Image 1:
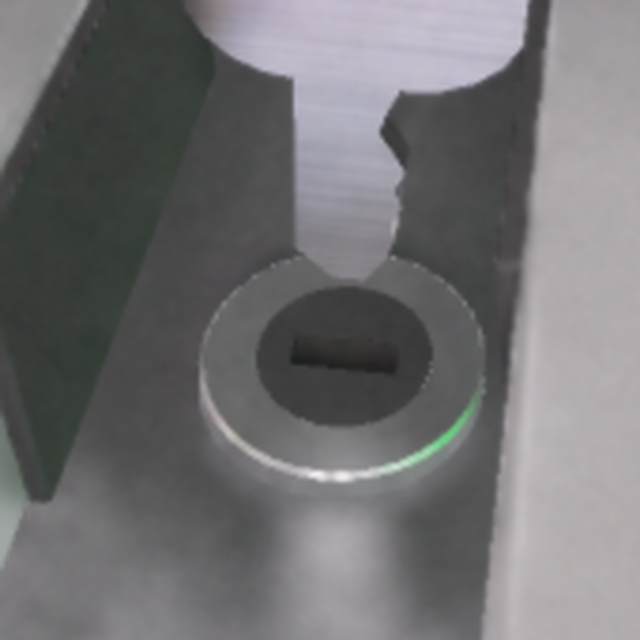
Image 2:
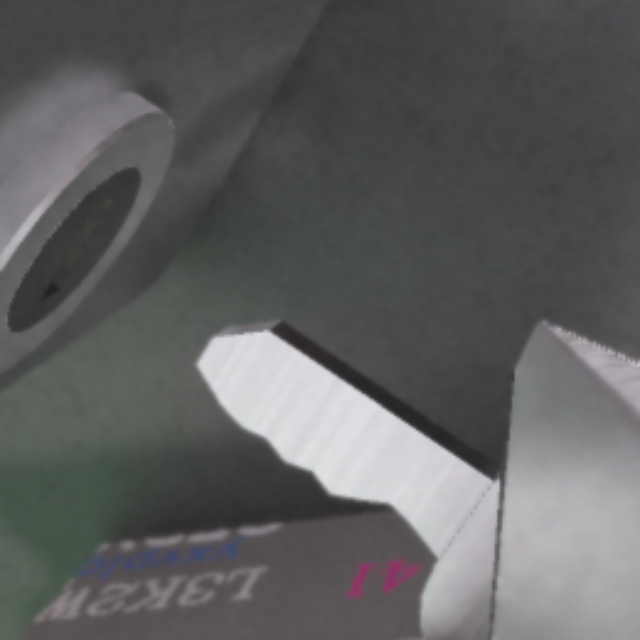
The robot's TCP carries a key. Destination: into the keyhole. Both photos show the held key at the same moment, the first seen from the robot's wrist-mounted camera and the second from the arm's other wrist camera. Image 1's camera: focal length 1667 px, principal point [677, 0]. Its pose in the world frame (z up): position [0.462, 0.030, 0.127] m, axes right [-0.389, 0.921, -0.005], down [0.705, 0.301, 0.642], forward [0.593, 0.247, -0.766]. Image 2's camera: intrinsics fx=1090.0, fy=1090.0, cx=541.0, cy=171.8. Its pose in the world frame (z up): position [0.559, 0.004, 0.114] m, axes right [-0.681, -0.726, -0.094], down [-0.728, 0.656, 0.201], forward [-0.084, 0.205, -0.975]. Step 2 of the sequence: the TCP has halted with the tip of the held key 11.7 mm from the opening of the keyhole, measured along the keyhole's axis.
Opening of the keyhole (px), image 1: [345, 354]
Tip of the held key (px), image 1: [351, 265]
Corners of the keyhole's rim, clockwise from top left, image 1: [295, 334], [400, 345], [395, 375], [288, 364]
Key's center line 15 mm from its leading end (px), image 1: [355, 130]
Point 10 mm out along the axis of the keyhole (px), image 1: [349, 272]
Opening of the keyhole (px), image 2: [76, 248]
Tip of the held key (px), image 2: [212, 345]
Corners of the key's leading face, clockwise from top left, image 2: [213, 338], [227, 326], [212, 352], [197, 364]
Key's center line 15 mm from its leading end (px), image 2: [391, 465]
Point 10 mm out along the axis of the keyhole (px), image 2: [197, 326]
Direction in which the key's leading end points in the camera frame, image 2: [-0.83, -0.55, 0.02]
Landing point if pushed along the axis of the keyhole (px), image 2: [70, 253]
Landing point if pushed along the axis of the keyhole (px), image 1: [346, 362]

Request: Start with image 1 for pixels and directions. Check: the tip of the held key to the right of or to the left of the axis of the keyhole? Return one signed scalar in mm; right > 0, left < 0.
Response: 0.1

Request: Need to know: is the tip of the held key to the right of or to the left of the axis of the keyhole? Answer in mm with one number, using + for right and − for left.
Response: 0.1

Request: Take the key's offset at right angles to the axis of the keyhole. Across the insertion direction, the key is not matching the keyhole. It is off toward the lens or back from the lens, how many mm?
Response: Toward the lens, 0.7 mm.

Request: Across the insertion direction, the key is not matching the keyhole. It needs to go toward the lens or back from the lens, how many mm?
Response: Back from the lens, 0.7 mm.

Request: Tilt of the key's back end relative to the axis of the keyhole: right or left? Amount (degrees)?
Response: 1° left

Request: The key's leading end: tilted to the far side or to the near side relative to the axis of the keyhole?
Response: Far side

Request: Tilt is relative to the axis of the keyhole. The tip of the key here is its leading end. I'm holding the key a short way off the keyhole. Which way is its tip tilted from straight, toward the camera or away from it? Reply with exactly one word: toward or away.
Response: away

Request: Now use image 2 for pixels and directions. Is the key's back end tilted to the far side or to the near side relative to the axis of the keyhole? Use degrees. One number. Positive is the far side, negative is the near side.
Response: -3

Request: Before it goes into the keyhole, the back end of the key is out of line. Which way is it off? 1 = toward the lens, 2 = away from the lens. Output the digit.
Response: 1
